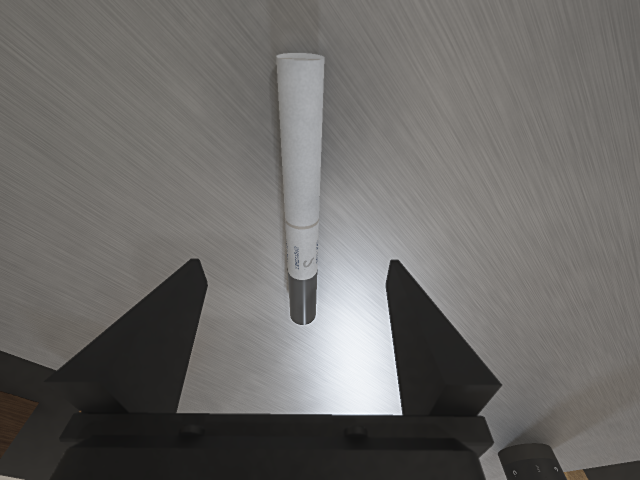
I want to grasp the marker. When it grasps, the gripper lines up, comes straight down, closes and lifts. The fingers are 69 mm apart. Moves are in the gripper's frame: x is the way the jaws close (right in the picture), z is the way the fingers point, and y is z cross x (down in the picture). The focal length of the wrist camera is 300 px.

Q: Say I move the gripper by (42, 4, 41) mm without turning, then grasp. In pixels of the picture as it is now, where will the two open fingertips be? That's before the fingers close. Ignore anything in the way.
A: (317, 217) and (459, 218)

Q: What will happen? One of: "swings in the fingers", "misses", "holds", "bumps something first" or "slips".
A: bumps something first

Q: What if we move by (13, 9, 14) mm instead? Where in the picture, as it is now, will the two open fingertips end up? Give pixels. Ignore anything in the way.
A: (249, 263) and (410, 263)

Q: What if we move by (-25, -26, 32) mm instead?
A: (150, 168) and (322, 168)
